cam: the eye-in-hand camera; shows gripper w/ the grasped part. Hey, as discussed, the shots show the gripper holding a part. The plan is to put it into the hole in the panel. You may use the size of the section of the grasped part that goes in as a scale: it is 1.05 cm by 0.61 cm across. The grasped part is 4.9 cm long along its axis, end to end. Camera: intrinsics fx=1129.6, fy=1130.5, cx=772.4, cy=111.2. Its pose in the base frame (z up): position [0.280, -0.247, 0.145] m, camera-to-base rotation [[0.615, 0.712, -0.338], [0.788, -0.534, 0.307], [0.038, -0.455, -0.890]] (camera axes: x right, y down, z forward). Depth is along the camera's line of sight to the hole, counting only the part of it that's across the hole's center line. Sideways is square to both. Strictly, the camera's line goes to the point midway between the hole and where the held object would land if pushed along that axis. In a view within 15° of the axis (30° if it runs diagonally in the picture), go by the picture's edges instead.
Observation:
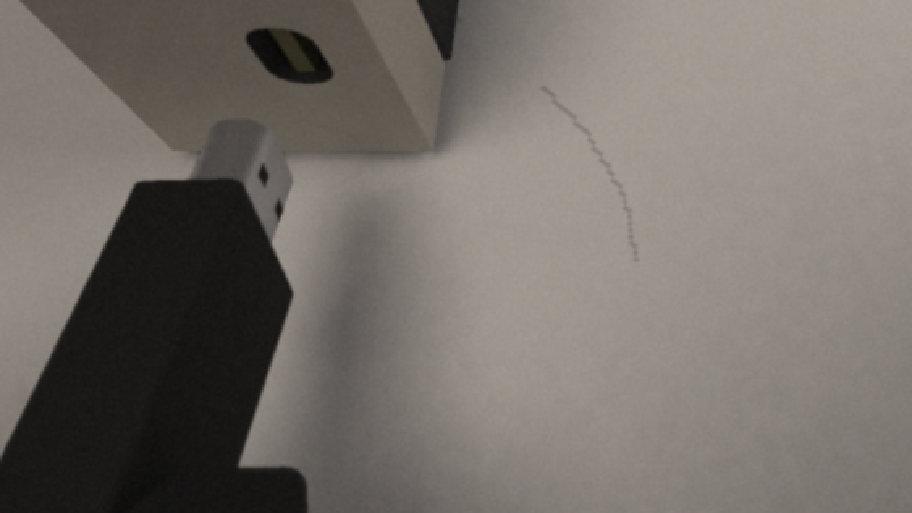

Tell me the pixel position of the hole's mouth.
[290, 57]
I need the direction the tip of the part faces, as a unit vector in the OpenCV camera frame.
[-0.04, -0.69, 0.72]
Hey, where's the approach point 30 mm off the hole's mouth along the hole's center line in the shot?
[227, 362]
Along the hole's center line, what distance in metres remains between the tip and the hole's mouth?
0.0096 m
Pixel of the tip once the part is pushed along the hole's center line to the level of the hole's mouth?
[271, 68]
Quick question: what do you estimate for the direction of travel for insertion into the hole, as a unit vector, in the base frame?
[-0.80, 0.60, 0.00]
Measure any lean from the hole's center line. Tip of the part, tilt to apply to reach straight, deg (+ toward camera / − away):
18°
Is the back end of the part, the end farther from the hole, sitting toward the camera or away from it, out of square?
Toward the camera
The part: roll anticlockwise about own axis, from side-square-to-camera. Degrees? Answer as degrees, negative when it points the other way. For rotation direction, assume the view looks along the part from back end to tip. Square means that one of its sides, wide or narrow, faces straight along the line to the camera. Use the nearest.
30
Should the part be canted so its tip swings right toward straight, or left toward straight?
Left
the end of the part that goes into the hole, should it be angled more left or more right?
left
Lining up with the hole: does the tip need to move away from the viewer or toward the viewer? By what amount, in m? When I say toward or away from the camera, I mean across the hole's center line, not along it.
Toward, 0.0031 m
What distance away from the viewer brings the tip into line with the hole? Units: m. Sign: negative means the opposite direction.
-0.0031
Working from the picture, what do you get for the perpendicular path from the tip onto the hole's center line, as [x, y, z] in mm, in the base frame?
[1.6, 2.1, 2.2]
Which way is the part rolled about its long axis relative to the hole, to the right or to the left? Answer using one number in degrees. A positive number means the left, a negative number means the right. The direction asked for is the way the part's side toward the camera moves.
1
